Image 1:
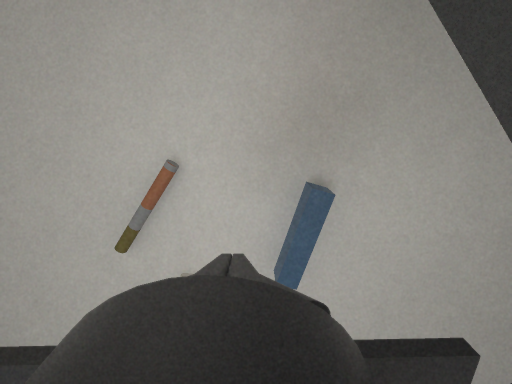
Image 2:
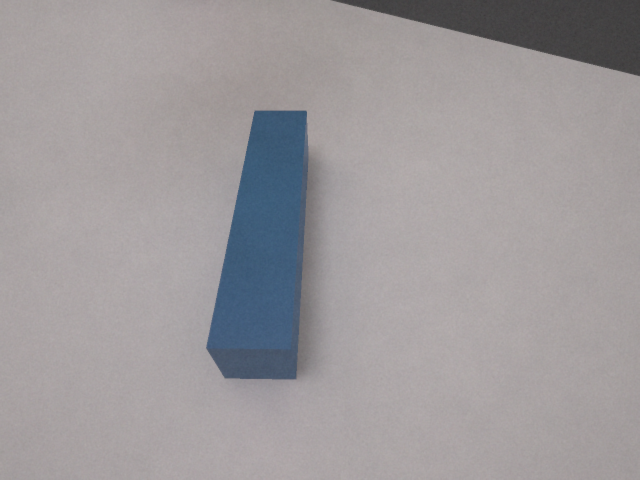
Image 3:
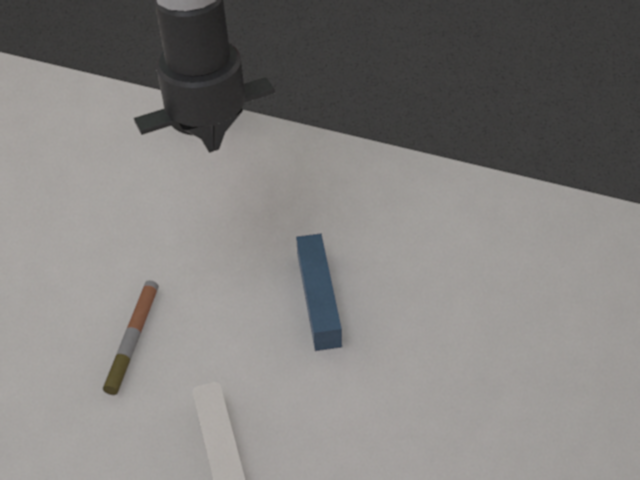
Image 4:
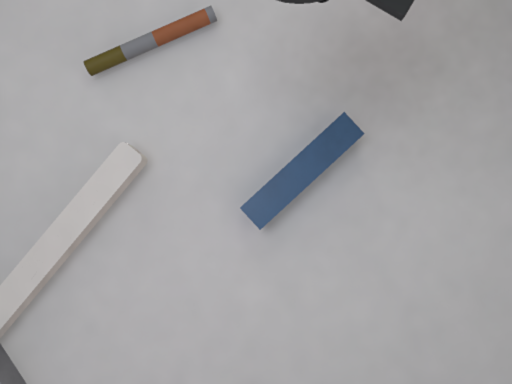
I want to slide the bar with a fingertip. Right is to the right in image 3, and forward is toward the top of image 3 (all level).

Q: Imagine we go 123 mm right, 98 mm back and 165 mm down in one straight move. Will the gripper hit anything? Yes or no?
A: Yes
